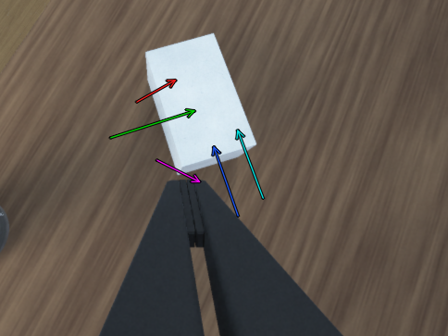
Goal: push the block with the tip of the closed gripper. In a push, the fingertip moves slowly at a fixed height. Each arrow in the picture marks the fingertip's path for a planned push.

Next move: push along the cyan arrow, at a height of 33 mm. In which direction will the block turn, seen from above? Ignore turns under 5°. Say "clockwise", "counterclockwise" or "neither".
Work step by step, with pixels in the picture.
The push goes from (263, 198) to (237, 130).
In the picture, it goes mostly up.
The center of mass is at (194, 107).
The push's line passes right of the center of mass.
Pushing up, right of the center of mass, turns it counterclockwise.
Answer: counterclockwise
